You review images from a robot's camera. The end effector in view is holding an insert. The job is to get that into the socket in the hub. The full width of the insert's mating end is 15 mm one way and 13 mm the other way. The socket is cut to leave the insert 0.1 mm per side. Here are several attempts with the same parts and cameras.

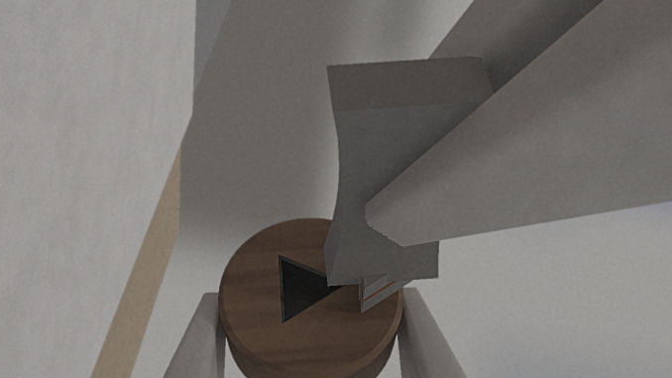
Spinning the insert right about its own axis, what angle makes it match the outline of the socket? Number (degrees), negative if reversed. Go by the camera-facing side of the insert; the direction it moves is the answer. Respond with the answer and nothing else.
0
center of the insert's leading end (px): x=376, y=282
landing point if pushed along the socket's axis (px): x=376, y=283

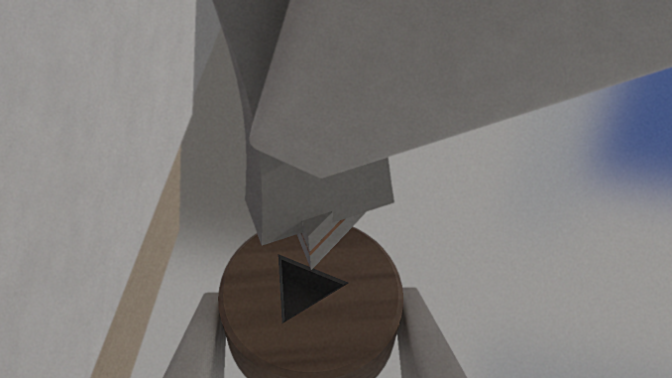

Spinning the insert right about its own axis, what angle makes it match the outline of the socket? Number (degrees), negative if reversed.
-15
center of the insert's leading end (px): x=320, y=228
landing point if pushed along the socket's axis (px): x=319, y=306

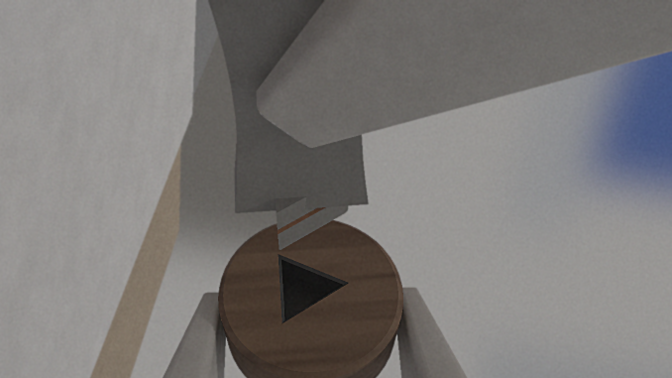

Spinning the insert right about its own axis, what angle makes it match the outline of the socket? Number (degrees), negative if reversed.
0
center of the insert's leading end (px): x=300, y=216
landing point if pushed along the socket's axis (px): x=303, y=286

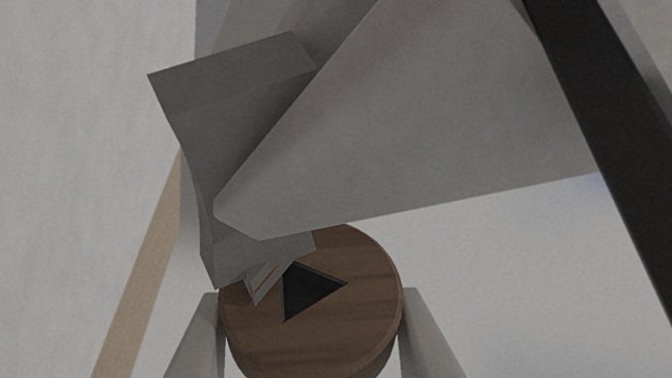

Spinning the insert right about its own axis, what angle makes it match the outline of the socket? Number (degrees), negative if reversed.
-20
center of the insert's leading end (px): x=260, y=272
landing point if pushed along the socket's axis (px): x=261, y=275

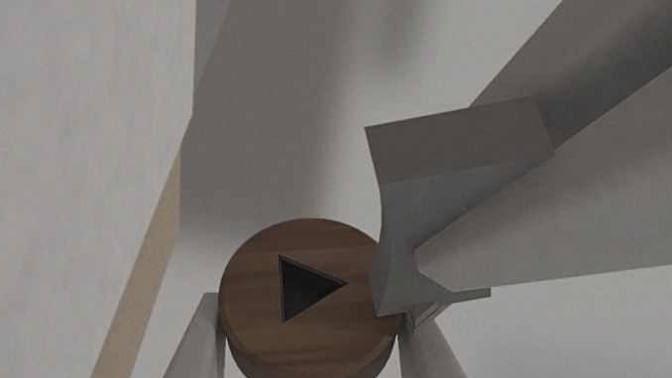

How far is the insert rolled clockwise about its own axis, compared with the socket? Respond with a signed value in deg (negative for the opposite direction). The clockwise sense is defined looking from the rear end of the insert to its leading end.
-4
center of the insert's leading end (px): x=425, y=300
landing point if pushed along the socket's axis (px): x=423, y=304

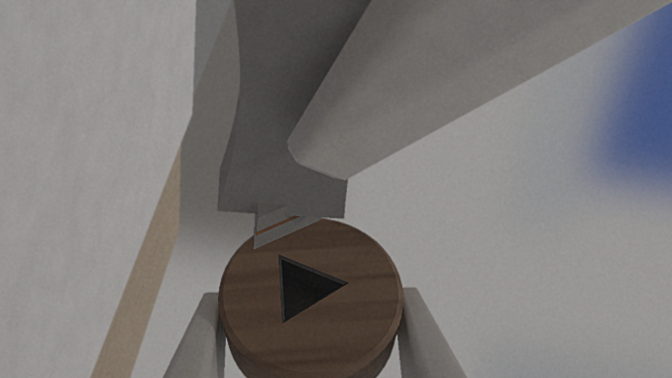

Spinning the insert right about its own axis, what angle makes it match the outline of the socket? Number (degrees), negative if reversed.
3
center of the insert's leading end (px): x=276, y=218
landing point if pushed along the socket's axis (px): x=281, y=275

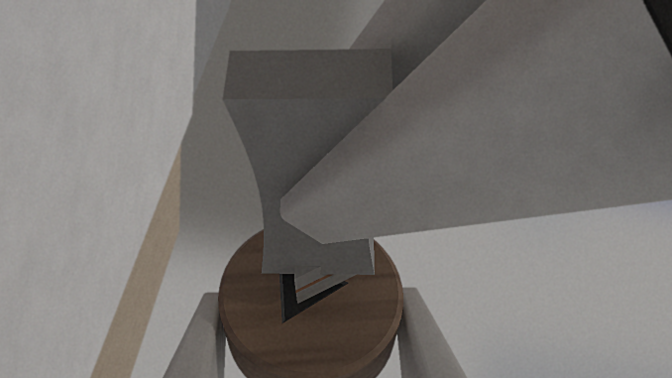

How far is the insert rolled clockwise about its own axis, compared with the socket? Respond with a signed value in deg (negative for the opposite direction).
6
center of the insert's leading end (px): x=319, y=273
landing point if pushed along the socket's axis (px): x=319, y=281

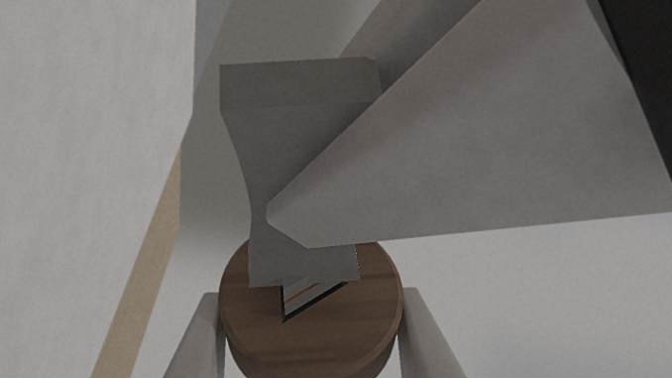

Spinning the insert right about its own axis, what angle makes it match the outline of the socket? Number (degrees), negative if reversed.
0
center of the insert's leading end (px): x=303, y=284
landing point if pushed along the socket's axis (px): x=303, y=285
